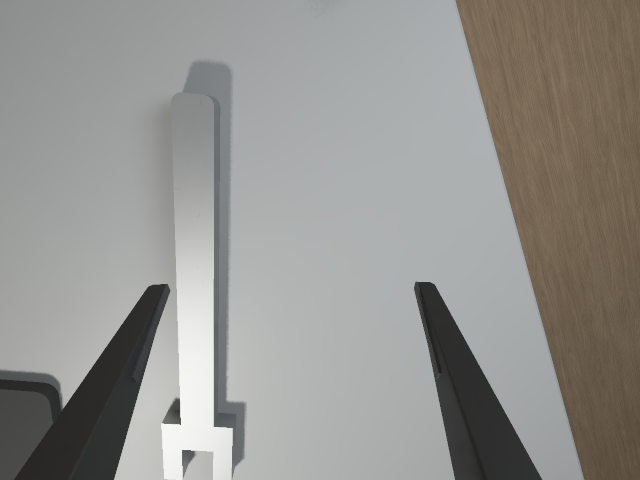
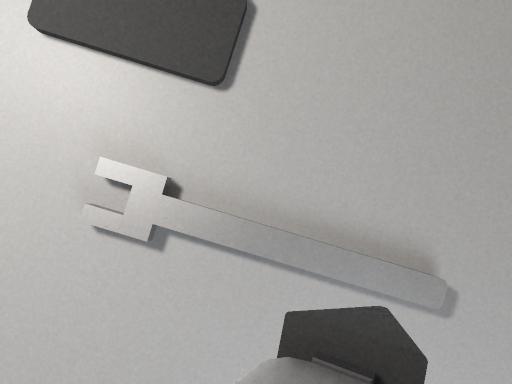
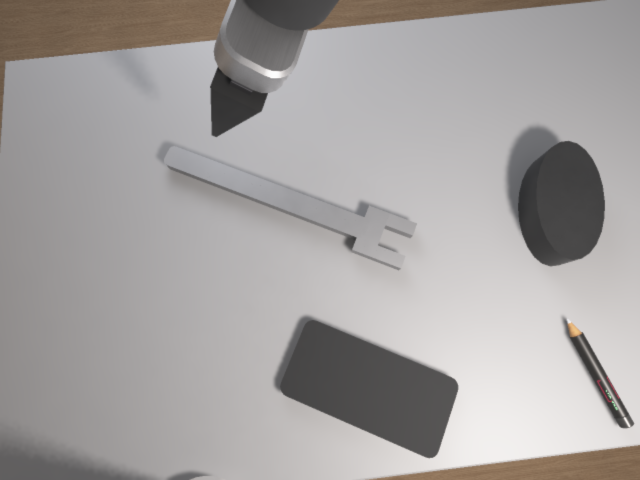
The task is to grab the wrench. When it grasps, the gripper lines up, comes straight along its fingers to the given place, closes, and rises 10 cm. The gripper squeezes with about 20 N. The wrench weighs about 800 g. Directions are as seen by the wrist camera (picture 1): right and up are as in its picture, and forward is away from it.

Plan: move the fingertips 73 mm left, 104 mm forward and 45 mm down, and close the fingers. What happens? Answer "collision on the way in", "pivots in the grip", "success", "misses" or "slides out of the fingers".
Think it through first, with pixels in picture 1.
Open fingertips: [123, 334] and [268, 333]
Their height above the table: 10 mm
Way in: clear.
The fingers overlap it by 6 mm from their tips.
Width at the pads: 24 mm
Once gripped, the pads press on it about 5° from head-on.
Weight: about 800 g
Center of mass: [198, 333]
The pads can hold that.
Answer: success

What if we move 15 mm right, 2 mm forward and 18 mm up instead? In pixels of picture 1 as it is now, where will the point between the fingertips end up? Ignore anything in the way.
[328, 241]

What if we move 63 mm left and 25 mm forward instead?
[161, 279]

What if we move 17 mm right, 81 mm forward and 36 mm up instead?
[328, 211]

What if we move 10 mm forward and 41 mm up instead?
[294, 187]
